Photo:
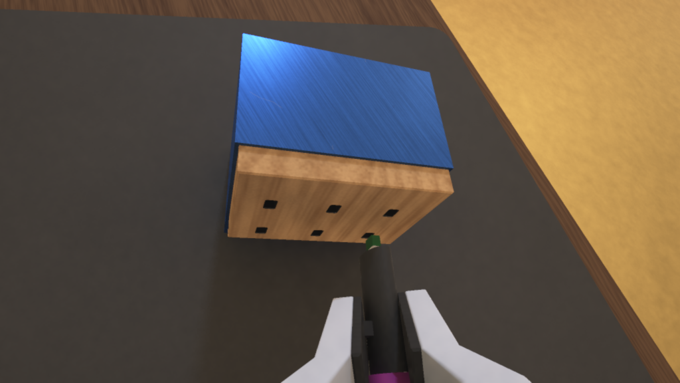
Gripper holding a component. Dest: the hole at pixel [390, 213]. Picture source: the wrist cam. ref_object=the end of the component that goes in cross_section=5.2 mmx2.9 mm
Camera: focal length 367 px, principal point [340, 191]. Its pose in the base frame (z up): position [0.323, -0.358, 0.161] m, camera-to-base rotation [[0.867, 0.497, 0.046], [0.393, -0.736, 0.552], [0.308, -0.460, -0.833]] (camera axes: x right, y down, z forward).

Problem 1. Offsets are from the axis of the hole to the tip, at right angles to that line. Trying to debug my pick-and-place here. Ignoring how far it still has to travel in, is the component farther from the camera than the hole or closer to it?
Closer
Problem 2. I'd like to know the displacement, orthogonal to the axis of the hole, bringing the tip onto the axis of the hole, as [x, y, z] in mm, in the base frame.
[7.4, 4.1, -1.3]
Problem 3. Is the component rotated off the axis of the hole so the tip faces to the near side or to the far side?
far side
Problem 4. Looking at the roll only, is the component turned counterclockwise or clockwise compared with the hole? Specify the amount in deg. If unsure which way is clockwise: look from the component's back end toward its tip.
Can't tell exactly from this view: somewhere between 12 deg clockwise and 17 deg counterclockwise. A closer look or another angle would help.
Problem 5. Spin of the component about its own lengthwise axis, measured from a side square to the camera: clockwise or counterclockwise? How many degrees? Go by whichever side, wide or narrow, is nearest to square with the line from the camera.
Unclear from this view: probably between 37 deg clockwise and 8 deg clockwise. I'd look again from closer, or from another side.
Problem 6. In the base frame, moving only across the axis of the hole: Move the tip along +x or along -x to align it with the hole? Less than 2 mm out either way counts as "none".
+x
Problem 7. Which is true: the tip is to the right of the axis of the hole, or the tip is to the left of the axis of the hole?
left
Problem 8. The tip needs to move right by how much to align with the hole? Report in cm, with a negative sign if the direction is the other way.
0.70
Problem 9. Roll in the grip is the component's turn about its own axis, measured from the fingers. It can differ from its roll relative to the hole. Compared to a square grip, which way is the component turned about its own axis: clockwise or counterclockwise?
clockwise
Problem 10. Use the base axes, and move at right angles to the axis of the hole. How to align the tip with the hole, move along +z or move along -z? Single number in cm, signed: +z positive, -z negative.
-0.13
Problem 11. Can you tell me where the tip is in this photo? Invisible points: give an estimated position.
[372, 238]
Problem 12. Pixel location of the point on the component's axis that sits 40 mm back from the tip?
[389, 380]
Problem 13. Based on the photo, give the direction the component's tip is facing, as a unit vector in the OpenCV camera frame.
[-0.07, -0.86, 0.50]
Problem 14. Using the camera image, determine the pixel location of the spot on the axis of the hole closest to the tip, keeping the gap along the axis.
[394, 240]
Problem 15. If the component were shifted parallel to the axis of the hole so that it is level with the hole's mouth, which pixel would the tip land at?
[369, 209]
